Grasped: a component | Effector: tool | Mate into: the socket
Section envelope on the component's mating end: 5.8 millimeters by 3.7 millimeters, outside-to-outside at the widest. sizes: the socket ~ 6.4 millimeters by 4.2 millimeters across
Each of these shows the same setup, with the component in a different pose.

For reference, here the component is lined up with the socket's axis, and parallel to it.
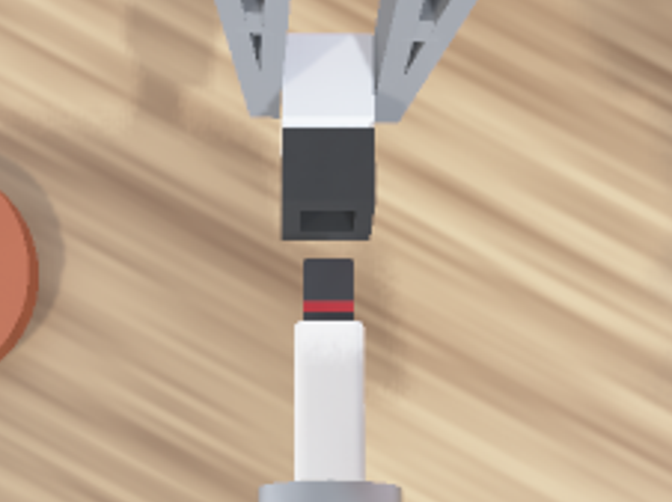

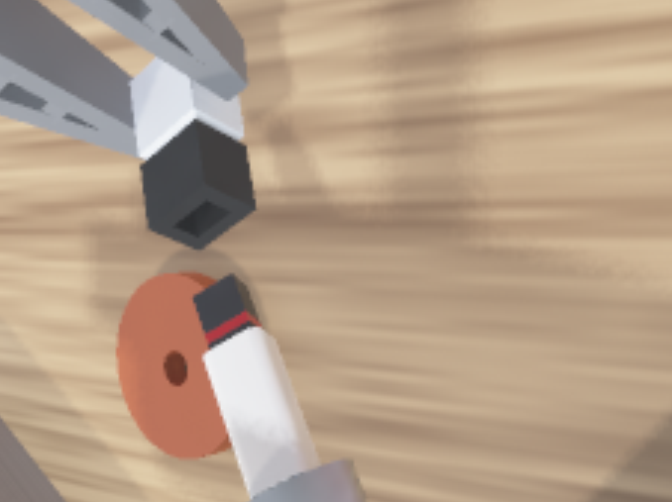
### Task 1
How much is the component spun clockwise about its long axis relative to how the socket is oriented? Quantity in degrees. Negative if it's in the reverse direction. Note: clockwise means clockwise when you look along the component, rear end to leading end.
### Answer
18
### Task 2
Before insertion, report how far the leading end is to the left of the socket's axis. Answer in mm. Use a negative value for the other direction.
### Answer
-0.8
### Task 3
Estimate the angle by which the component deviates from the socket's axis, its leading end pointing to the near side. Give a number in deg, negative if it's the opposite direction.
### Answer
-3
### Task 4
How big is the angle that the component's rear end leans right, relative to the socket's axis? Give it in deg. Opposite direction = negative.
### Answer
9
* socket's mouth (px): (202, 219)
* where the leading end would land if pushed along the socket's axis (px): (206, 204)

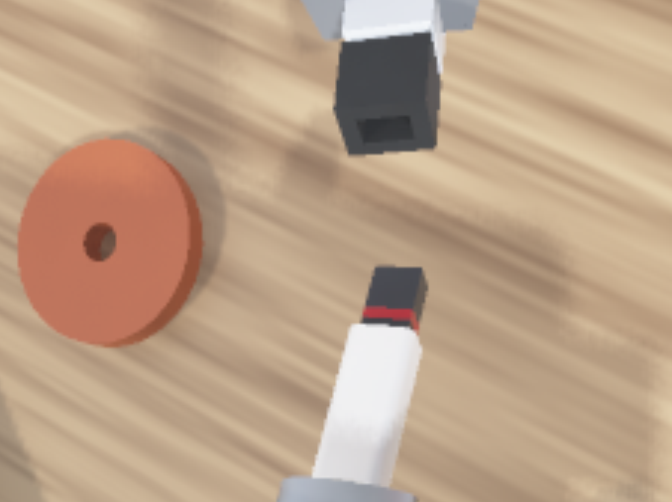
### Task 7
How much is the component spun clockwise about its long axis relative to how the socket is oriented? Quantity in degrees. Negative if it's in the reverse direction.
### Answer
-2
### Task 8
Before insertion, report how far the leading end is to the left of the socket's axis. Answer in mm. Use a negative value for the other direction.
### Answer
-3.5
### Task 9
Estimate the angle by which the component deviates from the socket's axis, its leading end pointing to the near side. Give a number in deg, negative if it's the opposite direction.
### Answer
0
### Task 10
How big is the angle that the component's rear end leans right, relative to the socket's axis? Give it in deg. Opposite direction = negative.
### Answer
-8
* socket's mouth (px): (385, 129)
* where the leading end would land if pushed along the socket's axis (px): (413, 146)

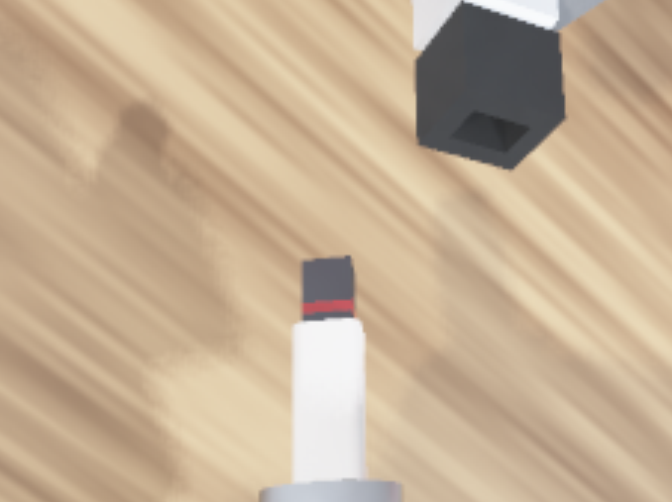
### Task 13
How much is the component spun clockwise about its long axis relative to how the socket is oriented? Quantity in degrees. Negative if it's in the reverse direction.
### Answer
-33
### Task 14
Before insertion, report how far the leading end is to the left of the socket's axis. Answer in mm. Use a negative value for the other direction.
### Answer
17.2
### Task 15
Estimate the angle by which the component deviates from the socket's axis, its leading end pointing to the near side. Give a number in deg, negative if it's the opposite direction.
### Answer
1
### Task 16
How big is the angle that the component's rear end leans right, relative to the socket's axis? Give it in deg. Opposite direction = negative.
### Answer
0
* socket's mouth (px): (490, 132)
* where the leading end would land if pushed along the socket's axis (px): (328, 264)

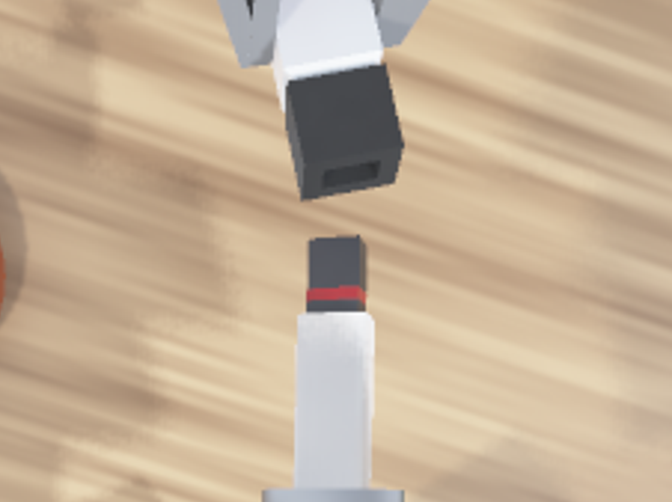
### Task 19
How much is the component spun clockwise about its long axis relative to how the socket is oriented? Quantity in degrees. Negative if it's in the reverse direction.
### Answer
-18
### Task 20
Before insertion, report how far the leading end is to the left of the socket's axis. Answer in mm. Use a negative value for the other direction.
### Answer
2.9
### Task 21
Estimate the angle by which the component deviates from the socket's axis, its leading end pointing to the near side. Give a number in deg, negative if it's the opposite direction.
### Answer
4
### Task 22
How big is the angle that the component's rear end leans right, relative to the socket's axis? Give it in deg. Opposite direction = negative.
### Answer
-14
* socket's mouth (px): (351, 174)
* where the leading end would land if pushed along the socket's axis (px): (325, 183)

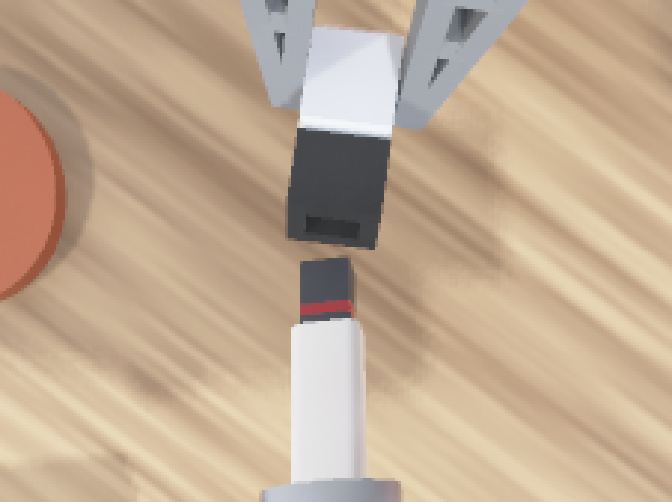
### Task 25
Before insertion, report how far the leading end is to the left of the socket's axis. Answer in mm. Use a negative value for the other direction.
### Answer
-0.1
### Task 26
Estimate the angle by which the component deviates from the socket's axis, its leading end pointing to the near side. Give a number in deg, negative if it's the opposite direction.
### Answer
-6
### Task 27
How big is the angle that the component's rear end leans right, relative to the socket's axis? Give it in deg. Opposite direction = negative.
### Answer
8
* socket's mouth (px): (332, 227)
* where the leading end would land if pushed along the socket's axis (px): (333, 228)

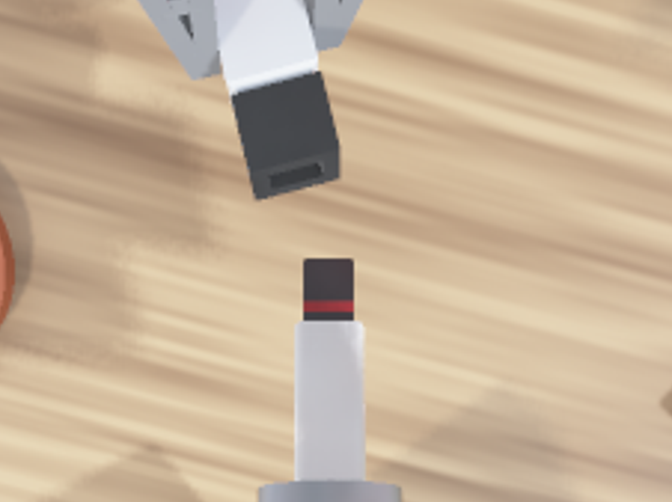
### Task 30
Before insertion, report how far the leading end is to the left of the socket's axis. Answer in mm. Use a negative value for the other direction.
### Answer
-1.0
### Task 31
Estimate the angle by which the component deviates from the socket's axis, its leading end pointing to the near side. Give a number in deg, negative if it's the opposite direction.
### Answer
-13
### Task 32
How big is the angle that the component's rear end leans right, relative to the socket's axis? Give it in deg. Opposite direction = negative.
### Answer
-12
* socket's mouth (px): (296, 176)
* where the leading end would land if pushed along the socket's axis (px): (303, 170)

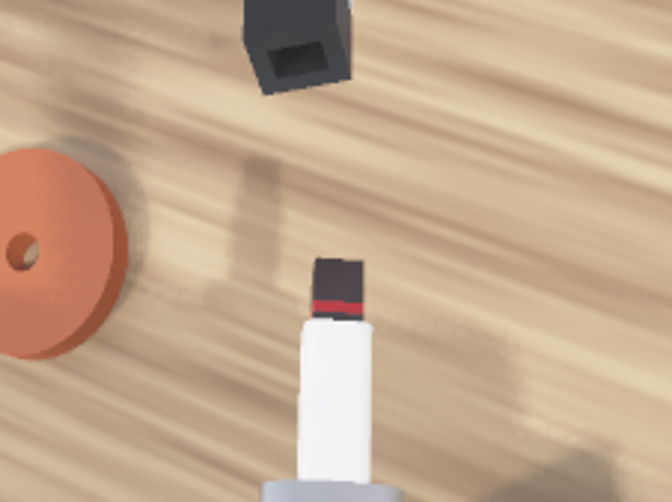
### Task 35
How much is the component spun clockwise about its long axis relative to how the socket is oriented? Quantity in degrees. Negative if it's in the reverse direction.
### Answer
19
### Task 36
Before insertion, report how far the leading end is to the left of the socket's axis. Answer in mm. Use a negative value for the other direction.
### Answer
-5.1
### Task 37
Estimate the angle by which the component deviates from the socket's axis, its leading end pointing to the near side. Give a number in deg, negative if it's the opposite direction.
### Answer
6
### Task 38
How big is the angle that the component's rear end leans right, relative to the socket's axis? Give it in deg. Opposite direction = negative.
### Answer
0
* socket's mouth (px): (298, 60)
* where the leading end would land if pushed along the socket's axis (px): (339, 122)
